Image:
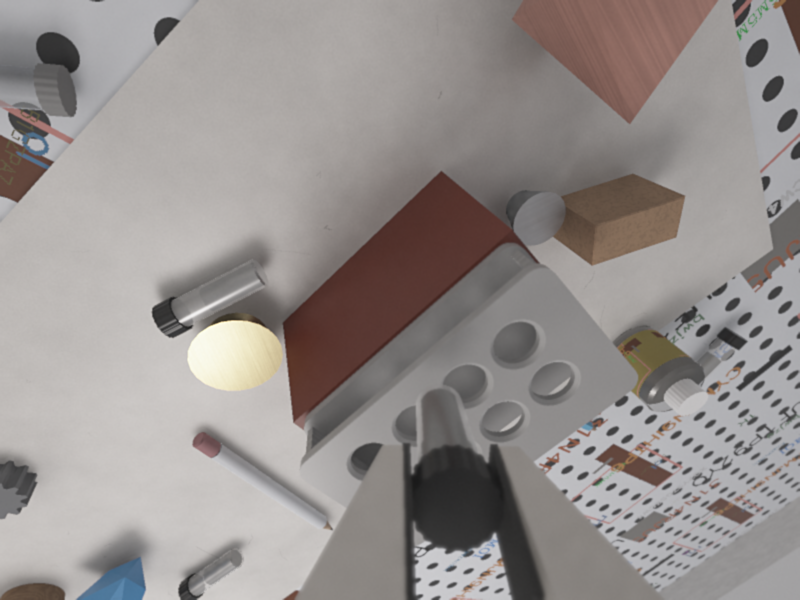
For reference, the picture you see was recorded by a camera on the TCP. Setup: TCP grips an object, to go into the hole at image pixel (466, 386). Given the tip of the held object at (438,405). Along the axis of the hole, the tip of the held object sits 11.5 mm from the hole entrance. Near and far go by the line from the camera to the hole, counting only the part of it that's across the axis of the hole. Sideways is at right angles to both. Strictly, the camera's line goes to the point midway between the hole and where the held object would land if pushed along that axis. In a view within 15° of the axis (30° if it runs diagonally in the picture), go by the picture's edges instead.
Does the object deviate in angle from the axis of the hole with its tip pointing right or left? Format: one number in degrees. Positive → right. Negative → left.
2.5
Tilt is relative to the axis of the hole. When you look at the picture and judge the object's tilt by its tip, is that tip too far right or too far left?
The tip is too far right.
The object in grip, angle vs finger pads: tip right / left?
Right
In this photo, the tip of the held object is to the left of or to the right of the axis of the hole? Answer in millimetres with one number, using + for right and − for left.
-10.4
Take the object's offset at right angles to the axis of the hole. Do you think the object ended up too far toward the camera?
Yes
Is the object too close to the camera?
Yes.
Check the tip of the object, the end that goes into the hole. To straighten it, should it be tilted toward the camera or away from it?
Toward the camera
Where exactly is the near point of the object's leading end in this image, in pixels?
(431,386)
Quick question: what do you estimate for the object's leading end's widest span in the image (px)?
42 px
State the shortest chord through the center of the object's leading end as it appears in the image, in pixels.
39 px
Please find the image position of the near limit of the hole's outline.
(459,368)
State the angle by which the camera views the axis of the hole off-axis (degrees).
38.5°
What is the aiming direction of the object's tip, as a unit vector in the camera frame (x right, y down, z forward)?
[0.05, -0.15, 0.99]
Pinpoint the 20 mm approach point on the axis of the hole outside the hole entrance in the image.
(485,426)
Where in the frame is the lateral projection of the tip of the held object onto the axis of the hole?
(476,408)
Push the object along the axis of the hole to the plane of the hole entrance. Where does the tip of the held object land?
(431,383)
